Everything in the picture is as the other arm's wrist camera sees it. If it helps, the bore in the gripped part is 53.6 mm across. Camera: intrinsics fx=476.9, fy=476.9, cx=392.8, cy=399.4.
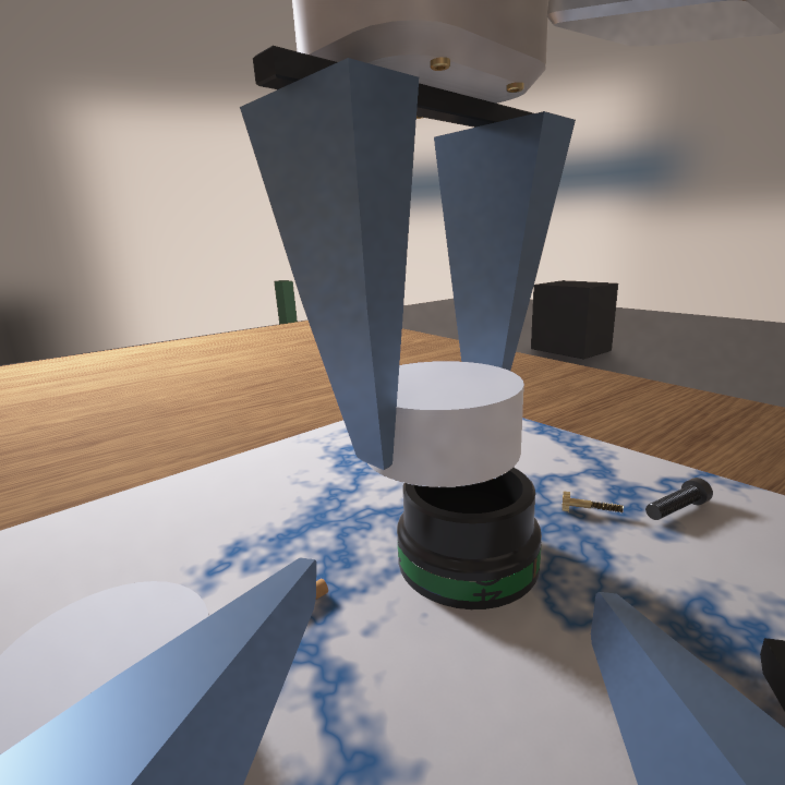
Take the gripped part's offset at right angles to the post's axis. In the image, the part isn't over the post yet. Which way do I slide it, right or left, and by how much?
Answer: Right, 10.2 mm

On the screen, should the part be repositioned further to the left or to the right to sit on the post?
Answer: It should be repositioned further to the right.

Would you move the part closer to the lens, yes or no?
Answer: No
